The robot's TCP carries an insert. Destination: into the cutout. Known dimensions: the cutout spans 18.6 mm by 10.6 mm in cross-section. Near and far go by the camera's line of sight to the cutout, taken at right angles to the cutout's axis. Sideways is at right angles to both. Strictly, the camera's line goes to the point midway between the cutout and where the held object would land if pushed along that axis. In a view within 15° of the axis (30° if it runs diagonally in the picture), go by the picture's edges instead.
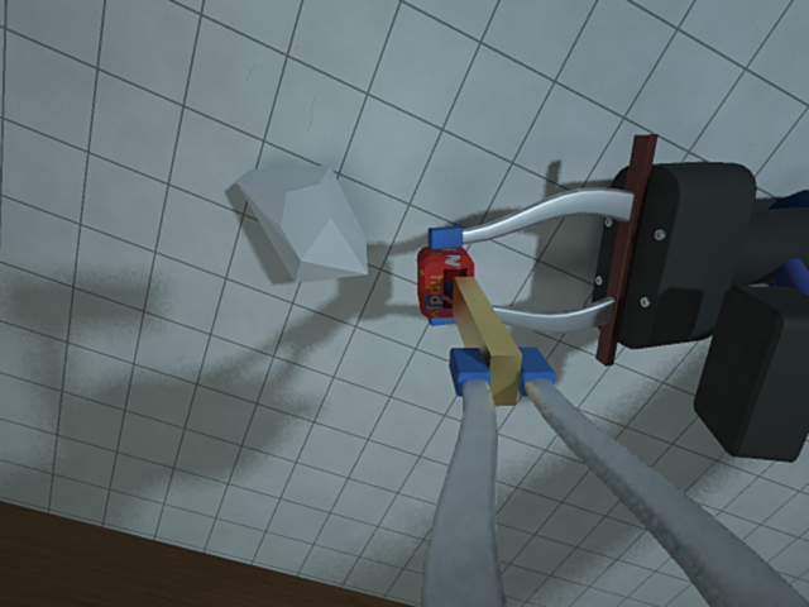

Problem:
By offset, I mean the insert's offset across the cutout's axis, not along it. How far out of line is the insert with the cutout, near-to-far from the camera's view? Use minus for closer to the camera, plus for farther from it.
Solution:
+1.1 mm
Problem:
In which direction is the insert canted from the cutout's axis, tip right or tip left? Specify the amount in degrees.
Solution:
0°
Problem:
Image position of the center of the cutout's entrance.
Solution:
(454, 288)
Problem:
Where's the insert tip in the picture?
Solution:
(462, 295)
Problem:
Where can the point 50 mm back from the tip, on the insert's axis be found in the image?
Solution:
(489, 351)
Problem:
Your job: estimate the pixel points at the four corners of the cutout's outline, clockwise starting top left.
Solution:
(443, 269), (467, 268), (465, 307), (442, 308)
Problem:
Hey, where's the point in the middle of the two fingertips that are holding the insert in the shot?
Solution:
(492, 357)
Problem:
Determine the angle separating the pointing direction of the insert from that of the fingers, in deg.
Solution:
0°
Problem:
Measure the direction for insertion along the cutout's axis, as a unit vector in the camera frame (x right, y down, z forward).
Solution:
[-0.01, -0.37, 0.93]
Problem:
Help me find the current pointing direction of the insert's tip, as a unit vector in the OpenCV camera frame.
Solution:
[-0.01, -0.37, 0.93]
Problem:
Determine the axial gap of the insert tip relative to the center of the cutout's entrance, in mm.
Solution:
7.8 mm
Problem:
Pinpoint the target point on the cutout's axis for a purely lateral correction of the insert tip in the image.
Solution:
(457, 294)
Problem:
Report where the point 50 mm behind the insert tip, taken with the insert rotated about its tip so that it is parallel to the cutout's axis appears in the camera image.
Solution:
(489, 351)
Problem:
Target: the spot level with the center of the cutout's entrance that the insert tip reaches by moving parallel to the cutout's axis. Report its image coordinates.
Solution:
(460, 288)
